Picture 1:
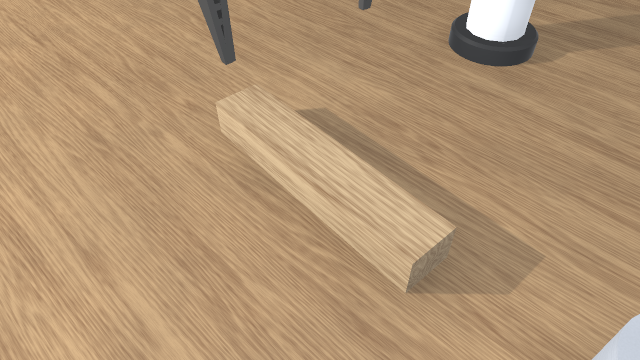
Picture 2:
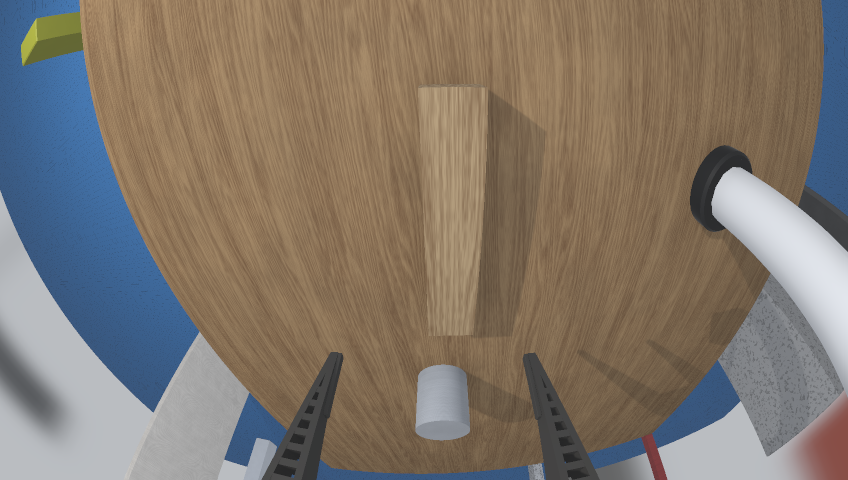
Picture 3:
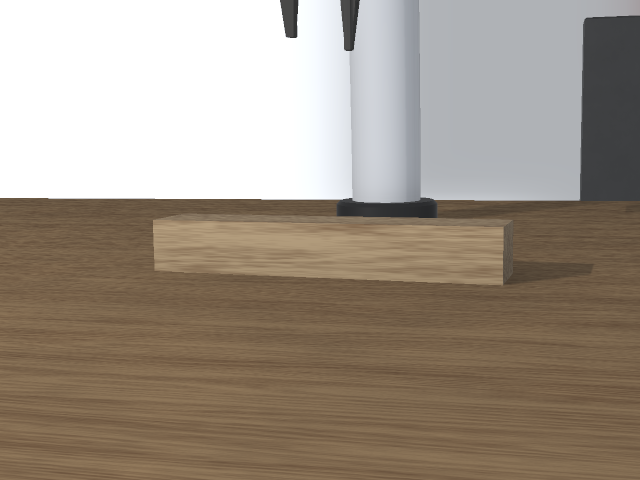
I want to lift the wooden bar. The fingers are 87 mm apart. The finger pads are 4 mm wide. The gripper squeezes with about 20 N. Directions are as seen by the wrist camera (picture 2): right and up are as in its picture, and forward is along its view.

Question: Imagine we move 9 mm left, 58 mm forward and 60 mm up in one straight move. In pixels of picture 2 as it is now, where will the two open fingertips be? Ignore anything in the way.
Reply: (349, 233) and (484, 233)

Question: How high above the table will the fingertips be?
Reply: 51 mm

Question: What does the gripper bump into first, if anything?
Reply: Nothing
